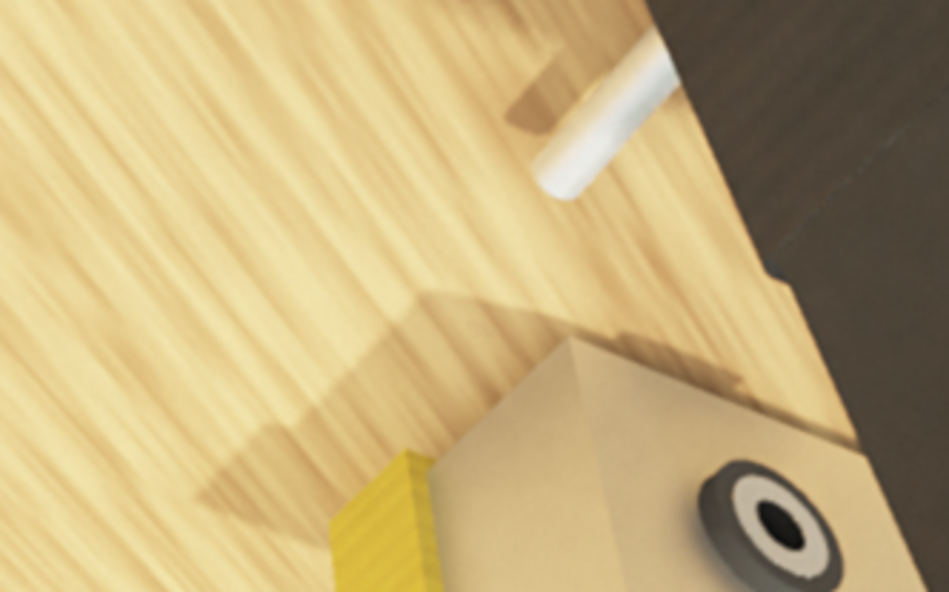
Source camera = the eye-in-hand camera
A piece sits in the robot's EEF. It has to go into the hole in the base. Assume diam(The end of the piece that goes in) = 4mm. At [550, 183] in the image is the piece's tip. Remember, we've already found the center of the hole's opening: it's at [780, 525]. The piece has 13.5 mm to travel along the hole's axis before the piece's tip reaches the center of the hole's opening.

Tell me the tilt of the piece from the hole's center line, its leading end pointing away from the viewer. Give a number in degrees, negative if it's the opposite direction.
1
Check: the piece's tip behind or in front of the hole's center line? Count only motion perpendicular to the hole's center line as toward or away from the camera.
in front
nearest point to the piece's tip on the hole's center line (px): [902, 426]
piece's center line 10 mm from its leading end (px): [630, 93]
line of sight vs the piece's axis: 58 degrees
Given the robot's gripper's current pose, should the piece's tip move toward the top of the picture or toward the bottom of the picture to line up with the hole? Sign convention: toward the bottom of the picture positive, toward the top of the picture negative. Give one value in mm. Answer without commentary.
28.5
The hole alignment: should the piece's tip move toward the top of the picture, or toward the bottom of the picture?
down
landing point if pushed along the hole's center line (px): [445, 291]
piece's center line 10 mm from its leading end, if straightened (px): [635, 96]
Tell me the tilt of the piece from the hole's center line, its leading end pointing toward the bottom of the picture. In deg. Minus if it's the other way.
2
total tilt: 2 degrees
